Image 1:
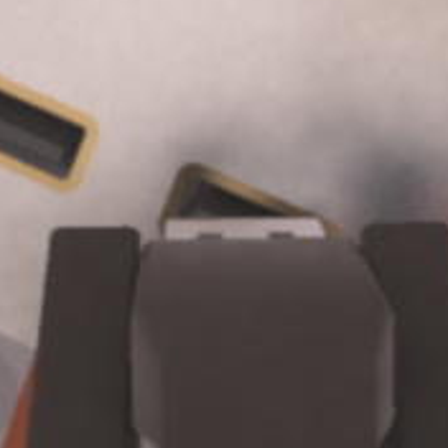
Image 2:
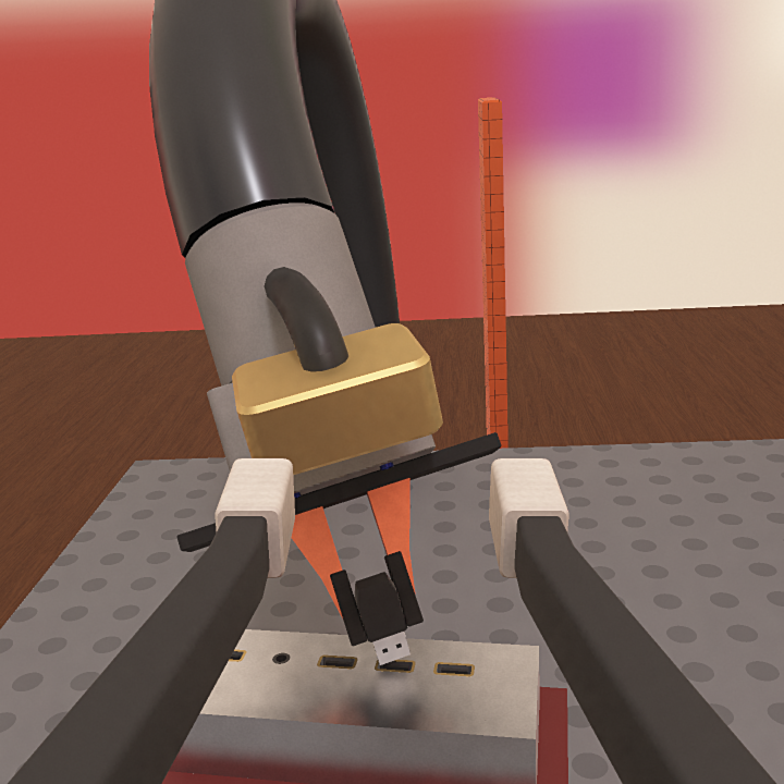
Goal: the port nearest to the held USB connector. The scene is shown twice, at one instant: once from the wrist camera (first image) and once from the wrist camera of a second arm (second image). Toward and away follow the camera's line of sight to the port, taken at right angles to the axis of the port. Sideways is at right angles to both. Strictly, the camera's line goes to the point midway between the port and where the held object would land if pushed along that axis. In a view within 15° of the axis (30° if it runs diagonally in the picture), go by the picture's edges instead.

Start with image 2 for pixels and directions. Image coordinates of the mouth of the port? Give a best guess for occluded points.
[395, 665]

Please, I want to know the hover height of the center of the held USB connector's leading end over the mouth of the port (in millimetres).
4 mm

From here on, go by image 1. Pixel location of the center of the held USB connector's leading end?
[242, 246]

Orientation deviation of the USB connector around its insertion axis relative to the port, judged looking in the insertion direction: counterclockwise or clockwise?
counterclockwise

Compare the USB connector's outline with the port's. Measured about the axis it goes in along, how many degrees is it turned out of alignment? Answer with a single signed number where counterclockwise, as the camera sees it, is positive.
+23 degrees

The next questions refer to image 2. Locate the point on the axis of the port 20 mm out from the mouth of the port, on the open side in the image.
[391, 619]

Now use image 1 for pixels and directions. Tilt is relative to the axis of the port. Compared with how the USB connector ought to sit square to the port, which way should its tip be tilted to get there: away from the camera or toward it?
Toward it

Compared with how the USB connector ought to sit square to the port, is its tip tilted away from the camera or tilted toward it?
Away from the camera

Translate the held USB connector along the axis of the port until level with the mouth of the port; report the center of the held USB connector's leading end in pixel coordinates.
[249, 234]

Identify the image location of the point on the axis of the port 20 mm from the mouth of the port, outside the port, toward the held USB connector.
[207, 308]

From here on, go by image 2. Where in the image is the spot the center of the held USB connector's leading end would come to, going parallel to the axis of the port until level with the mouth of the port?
[394, 665]

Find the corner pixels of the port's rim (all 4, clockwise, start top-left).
[379, 660], [412, 662], [410, 671], [377, 668]

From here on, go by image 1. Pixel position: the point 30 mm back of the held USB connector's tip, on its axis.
[264, 378]

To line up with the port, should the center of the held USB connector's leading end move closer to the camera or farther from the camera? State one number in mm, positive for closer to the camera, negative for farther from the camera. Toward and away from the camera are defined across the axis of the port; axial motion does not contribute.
0

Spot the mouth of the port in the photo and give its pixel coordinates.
[249, 231]

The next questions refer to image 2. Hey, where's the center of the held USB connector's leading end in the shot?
[394, 656]

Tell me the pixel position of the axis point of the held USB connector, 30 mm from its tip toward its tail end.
[374, 590]

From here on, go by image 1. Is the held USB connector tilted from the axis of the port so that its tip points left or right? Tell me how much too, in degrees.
Left, 9°

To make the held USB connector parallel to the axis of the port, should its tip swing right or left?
Right

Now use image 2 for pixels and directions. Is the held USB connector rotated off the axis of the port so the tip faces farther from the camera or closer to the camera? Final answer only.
Farther

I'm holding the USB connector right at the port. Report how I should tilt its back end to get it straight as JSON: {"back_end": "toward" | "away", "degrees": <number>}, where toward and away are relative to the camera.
{"back_end": "away", "degrees": 3}
